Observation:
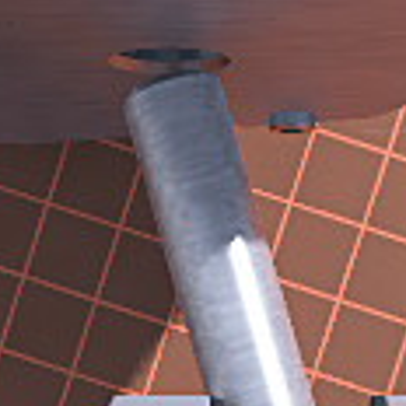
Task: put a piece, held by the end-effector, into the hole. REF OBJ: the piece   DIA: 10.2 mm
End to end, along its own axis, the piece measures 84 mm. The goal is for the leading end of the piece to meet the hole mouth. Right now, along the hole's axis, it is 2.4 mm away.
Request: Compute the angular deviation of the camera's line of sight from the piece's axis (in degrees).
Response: 72
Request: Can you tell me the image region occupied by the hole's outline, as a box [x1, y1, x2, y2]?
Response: [117, 50, 220, 72]
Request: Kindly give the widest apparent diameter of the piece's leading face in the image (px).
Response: 78
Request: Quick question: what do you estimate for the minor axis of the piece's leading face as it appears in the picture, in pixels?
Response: 25
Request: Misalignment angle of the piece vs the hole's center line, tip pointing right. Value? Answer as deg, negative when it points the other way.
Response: -16
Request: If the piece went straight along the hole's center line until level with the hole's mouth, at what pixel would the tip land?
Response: [169, 61]
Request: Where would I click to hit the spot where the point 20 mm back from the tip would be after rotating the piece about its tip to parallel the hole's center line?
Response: [169, 283]
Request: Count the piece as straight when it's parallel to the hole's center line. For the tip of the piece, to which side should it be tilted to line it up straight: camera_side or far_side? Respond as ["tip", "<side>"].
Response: ["tip", "camera_side"]
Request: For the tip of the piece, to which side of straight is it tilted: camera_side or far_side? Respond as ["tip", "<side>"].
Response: ["tip", "far_side"]
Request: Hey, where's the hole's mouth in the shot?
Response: [169, 61]
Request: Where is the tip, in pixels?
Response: [169, 85]
